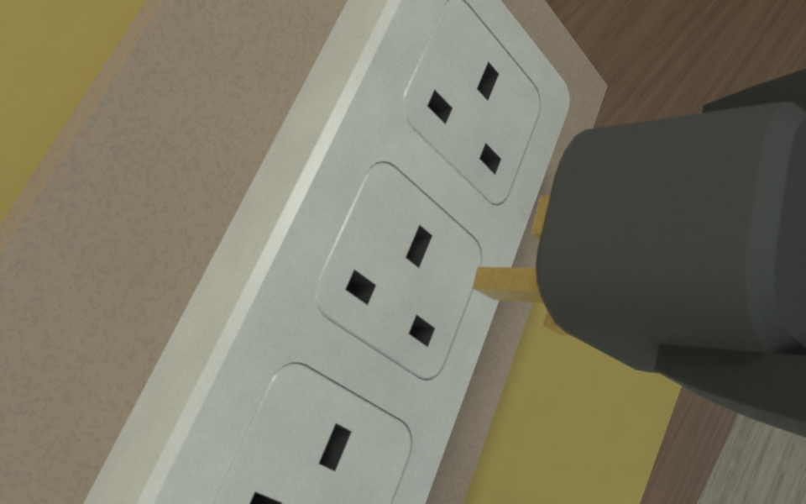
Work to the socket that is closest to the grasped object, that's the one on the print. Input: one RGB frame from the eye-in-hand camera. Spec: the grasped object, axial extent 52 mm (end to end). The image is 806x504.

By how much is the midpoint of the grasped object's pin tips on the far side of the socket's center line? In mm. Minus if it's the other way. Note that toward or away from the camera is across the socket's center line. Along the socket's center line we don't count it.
-6.3
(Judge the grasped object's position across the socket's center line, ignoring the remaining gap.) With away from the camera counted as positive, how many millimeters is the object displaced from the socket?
-6.3 mm
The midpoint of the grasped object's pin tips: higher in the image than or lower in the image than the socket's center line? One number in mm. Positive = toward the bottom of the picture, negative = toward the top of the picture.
-4.4
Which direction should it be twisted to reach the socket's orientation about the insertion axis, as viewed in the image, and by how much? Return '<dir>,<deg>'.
clockwise,9.1
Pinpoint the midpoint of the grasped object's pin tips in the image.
(530, 255)
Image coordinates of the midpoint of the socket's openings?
(407, 273)
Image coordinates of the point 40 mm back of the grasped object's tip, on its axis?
(746, 256)
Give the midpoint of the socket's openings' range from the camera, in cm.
17.4 cm
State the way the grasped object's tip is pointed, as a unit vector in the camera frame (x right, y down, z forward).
[-0.69, 0.00, 0.73]
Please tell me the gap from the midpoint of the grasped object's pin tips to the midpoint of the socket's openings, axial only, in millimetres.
40.5 mm
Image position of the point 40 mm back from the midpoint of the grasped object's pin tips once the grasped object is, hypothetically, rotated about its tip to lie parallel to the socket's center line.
(746, 256)
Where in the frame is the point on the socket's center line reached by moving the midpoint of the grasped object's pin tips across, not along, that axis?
(550, 278)
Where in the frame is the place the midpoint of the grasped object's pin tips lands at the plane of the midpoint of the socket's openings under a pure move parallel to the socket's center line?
(388, 254)
